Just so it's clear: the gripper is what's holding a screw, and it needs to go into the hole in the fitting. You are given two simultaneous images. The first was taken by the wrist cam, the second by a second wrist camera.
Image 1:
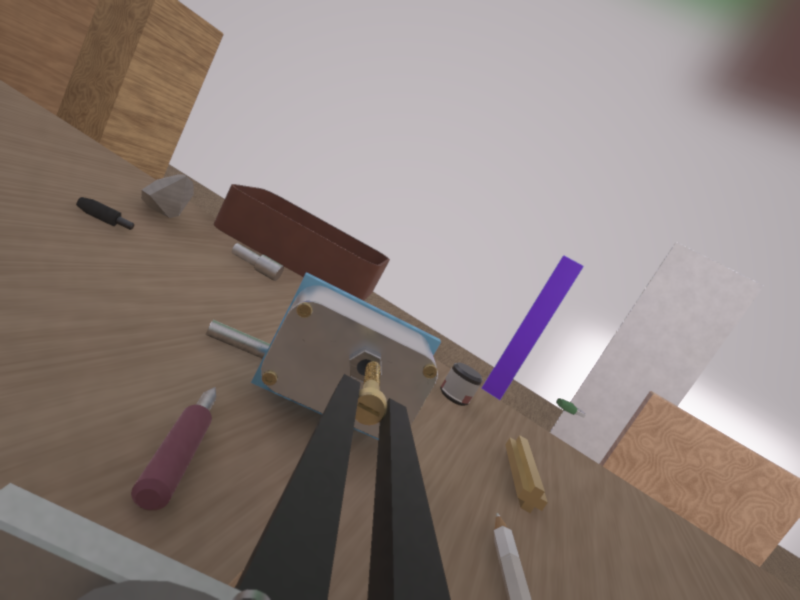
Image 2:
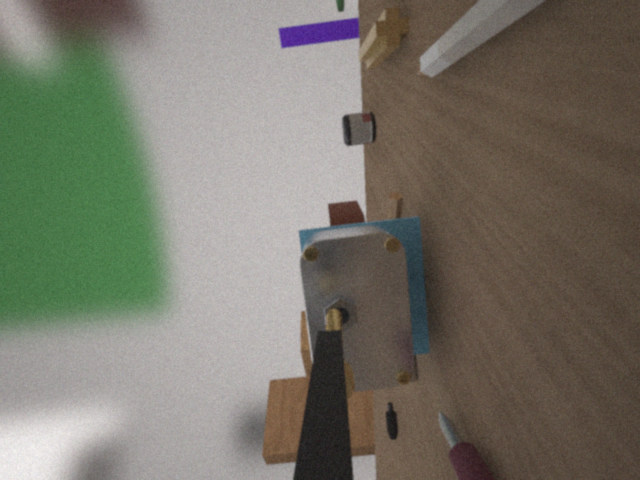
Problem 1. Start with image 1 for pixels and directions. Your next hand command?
Tilt the screw's rear end 3 degrees to the right and 4 degrees further from the camera, pivoting on its leading end. Shift the screw 3.1 mm to the left and 1.3 mm further from the camera. Then push it straight in.
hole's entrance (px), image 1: [365, 367]
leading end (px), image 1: [373, 368]
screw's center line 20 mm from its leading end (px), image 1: [371, 385]
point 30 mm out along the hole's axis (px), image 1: [365, 400]
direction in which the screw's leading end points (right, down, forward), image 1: [-0.02, -0.18, 0.98]
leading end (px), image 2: [334, 315]
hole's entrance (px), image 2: [340, 316]
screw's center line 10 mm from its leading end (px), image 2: [334, 328]
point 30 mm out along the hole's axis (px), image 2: [345, 353]
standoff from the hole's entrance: 4.1 mm
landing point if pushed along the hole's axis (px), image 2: [333, 311]
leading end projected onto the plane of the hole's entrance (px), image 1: [373, 364]

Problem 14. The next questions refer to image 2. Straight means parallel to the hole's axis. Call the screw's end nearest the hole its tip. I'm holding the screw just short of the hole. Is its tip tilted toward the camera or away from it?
Toward the camera.
